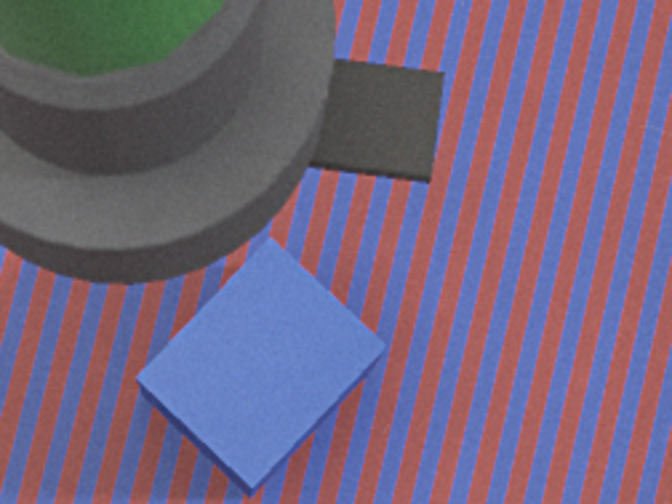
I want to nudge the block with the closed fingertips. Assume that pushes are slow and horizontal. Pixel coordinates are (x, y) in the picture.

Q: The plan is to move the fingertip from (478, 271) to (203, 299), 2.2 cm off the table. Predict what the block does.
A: It slides, and turns counterclockwise by about 40° (seen from above).
